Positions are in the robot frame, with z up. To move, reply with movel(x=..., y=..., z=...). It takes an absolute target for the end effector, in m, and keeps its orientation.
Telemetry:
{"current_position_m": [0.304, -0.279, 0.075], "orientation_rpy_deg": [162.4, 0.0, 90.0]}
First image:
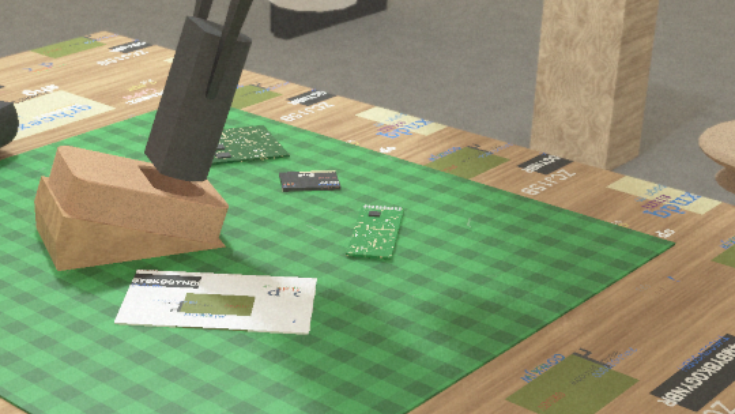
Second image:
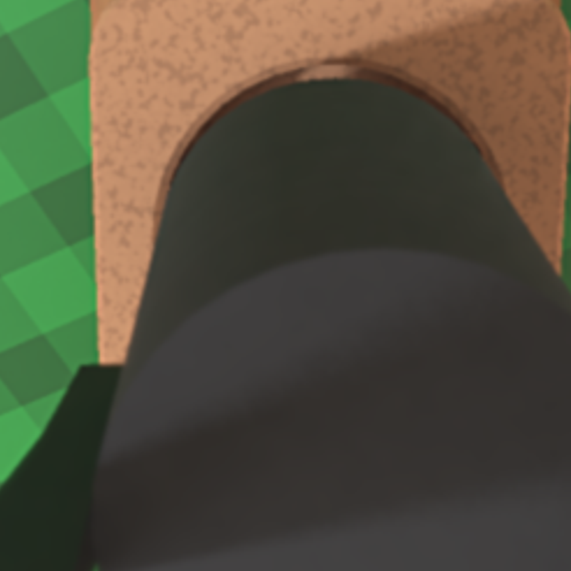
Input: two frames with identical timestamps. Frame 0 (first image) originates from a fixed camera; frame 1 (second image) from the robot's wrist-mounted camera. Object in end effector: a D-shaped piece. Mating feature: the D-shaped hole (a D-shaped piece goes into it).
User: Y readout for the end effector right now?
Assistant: -0.279 m
